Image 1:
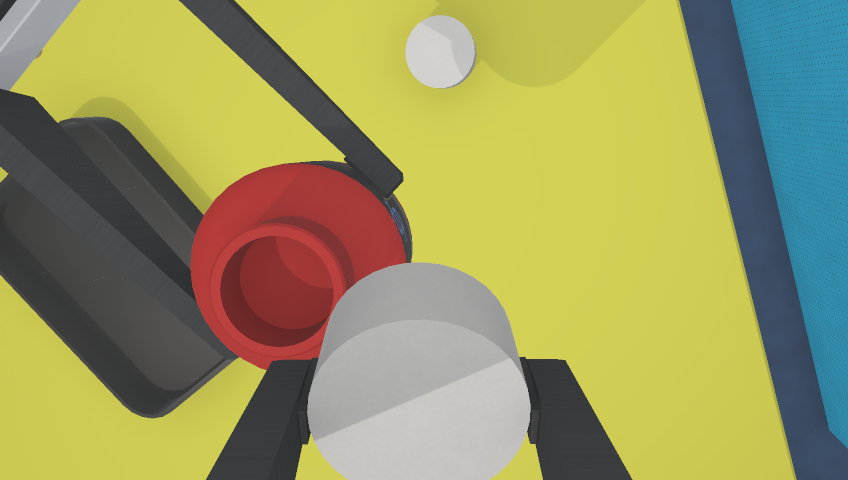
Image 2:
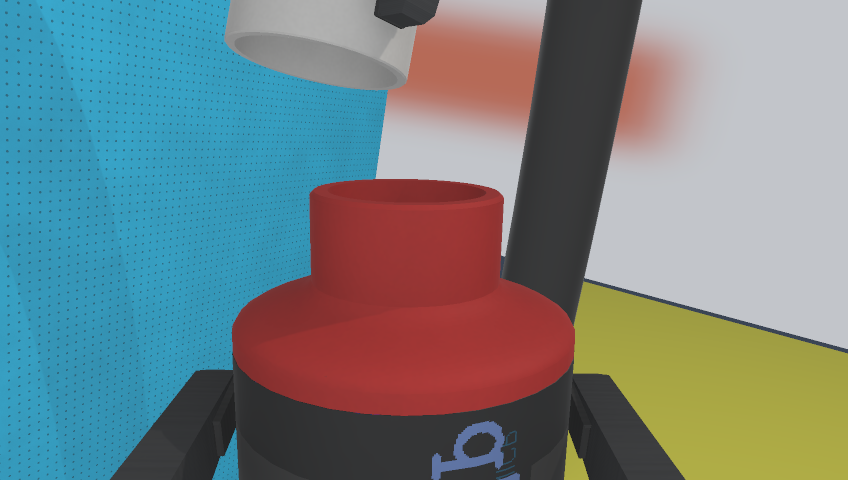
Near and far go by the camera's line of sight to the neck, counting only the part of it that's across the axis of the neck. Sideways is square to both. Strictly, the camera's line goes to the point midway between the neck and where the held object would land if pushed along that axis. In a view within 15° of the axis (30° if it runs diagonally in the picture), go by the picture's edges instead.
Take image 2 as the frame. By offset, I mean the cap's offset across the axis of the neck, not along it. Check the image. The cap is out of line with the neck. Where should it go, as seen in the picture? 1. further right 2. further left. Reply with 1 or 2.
1

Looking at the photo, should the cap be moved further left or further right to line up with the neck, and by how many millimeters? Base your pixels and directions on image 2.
Further right, 16 mm

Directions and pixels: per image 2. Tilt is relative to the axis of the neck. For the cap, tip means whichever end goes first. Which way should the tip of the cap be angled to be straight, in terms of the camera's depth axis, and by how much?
Away from the camera, 10.2°

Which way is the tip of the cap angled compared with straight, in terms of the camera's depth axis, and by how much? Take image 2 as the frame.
Toward the camera, 10.2°

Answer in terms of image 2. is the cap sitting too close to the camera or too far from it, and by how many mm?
too far from the camera, 29 mm

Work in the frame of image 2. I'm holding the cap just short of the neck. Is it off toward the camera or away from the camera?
It's off away from the camera.

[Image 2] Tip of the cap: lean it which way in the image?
Right

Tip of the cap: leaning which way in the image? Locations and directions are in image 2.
Left
